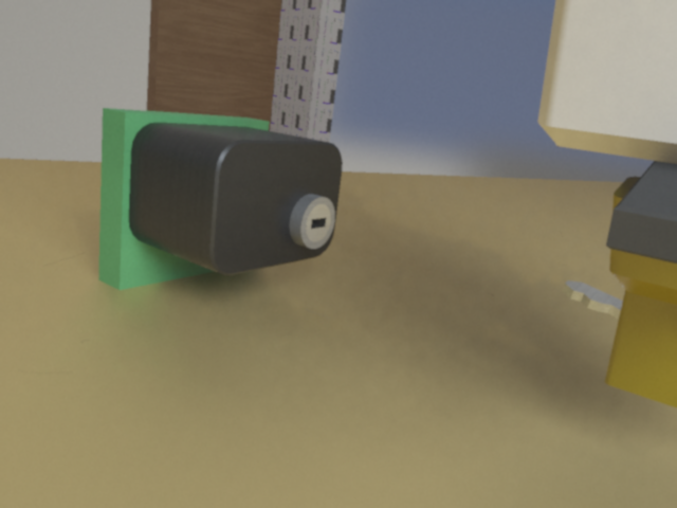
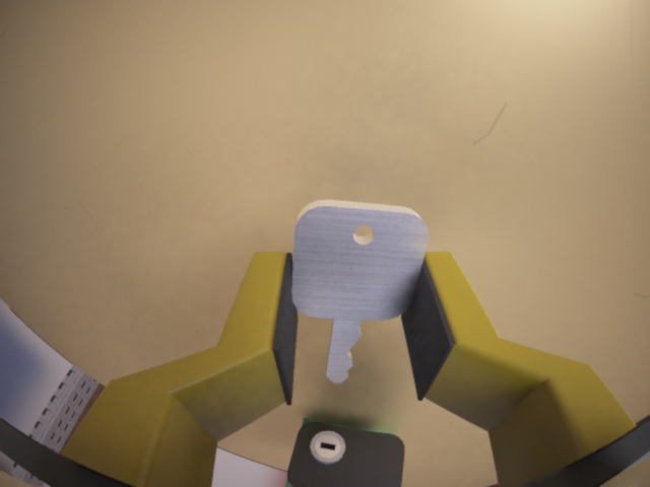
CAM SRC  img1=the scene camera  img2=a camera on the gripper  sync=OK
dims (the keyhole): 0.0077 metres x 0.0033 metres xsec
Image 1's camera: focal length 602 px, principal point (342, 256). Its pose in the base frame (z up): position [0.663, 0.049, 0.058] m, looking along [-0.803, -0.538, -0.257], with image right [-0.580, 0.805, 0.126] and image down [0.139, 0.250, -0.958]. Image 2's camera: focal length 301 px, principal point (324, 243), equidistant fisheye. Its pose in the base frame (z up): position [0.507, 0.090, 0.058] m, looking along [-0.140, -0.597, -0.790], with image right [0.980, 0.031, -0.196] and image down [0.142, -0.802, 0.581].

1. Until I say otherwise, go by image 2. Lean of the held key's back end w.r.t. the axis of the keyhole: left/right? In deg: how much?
right, 1.7 degrees
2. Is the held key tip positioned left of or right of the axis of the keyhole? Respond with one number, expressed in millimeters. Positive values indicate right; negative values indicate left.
-2.6
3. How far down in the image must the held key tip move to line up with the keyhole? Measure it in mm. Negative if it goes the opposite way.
-1.1
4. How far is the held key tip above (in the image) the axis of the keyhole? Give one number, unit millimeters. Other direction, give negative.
-1.1
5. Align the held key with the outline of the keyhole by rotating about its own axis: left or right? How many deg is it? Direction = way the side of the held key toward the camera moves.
left, 11.3 degrees
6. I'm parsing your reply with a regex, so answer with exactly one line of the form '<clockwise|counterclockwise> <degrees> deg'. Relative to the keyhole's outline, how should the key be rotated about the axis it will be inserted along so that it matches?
clockwise 11.3 deg
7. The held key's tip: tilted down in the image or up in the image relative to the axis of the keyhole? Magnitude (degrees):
down, 9.9 degrees
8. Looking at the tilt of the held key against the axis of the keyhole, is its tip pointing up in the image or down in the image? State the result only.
down
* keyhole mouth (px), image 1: (318, 223)
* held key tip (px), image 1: (565, 285)
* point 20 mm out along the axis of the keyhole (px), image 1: (367, 237)
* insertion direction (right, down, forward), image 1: [-0.79, -0.25, 0.56]
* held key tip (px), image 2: (337, 379)
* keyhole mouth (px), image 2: (327, 446)
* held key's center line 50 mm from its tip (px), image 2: (366, 209)
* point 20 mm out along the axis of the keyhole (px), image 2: (330, 436)
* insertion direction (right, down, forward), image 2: [-0.06, 0.80, 0.60]
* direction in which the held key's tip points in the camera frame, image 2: [-0.09, 0.89, 0.45]
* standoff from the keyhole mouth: 81.3 mm
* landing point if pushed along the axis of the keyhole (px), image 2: (322, 448)
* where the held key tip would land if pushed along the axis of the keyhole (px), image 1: (323, 217)
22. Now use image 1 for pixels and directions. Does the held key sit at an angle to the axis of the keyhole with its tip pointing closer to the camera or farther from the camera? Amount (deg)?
closer, 2.8 degrees
